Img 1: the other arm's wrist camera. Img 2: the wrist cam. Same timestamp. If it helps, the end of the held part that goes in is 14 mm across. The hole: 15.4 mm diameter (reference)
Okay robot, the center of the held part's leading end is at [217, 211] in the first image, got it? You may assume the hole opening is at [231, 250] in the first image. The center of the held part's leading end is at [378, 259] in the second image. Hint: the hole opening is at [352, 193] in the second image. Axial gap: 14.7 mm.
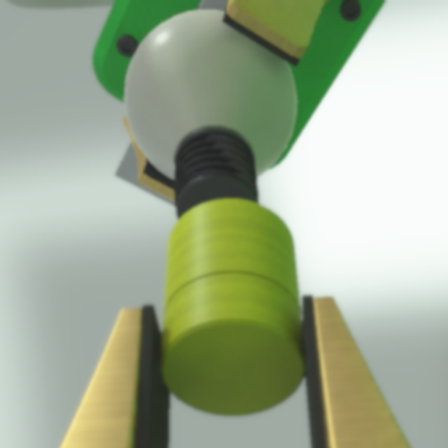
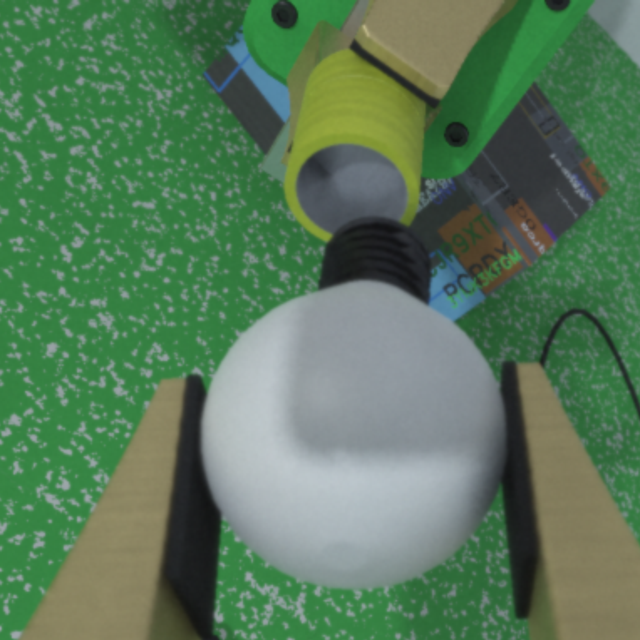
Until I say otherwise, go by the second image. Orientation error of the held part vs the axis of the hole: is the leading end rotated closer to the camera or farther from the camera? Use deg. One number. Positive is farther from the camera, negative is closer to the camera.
2
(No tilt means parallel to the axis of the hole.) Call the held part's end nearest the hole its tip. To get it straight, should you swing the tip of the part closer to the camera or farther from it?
closer
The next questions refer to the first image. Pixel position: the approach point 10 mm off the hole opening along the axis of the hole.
[231, 209]
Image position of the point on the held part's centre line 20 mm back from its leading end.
[213, 140]
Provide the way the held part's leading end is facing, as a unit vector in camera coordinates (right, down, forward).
[0.12, 0.76, -0.64]
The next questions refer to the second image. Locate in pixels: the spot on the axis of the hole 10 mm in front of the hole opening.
[345, 237]
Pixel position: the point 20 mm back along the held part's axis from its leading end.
[366, 362]
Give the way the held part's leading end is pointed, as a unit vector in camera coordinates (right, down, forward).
[-0.01, -0.72, 0.69]
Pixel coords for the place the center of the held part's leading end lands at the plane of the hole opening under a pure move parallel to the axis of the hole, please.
[385, 194]
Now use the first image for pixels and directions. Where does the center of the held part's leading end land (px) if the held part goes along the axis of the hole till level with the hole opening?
[217, 272]
